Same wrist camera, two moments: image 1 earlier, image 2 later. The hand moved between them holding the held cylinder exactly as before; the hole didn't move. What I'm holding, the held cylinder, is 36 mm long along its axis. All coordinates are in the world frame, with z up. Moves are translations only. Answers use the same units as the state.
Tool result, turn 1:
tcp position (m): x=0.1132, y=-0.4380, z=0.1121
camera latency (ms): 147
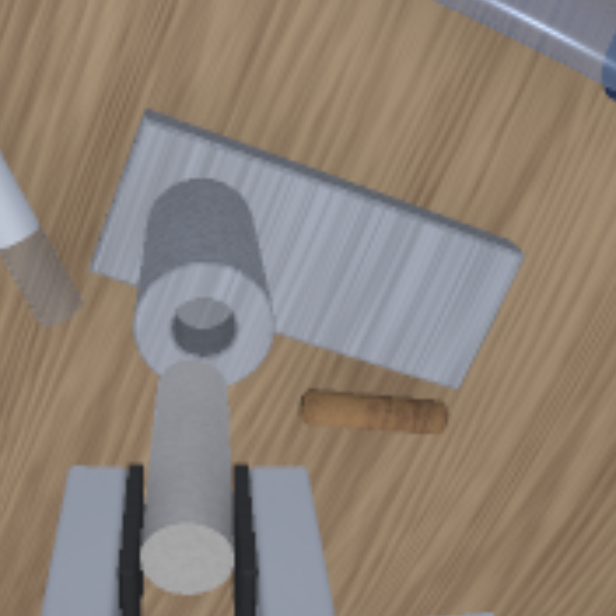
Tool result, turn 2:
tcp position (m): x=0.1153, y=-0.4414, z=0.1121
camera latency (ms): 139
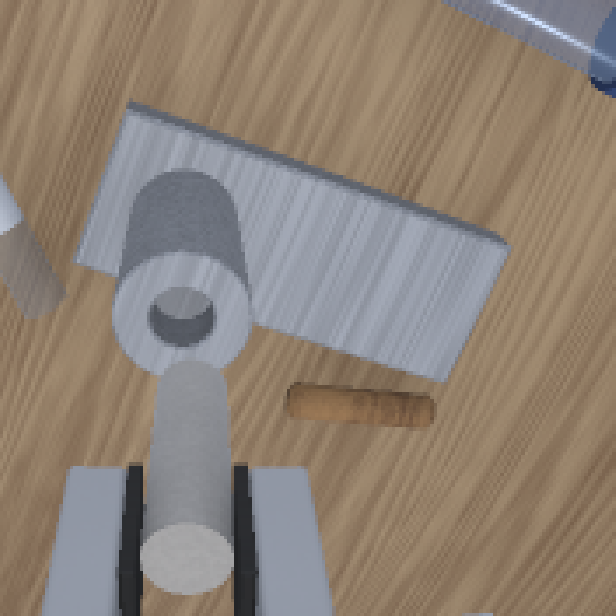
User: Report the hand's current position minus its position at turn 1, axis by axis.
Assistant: x=0.0021, y=-0.0034, z=0.0000
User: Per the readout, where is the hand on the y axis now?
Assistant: -0.4414 m
